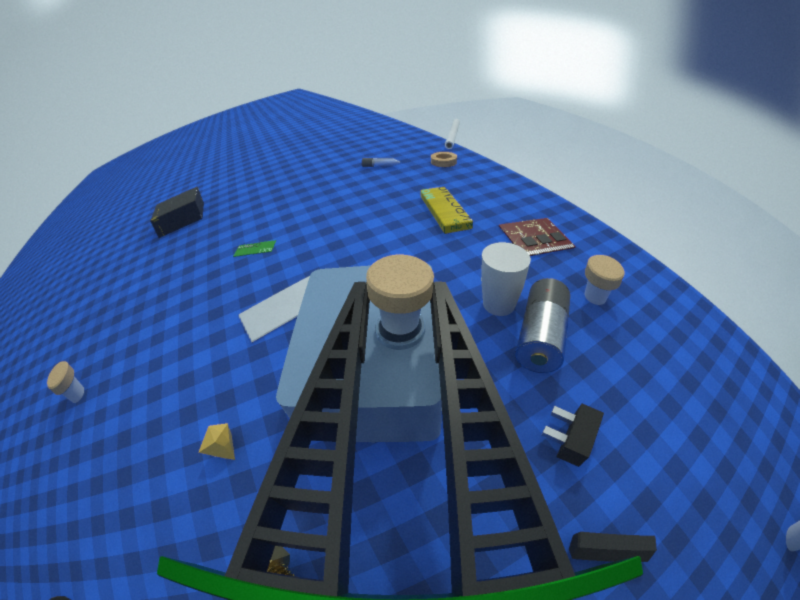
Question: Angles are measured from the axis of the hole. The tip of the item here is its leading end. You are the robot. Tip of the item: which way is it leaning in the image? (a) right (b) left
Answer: b
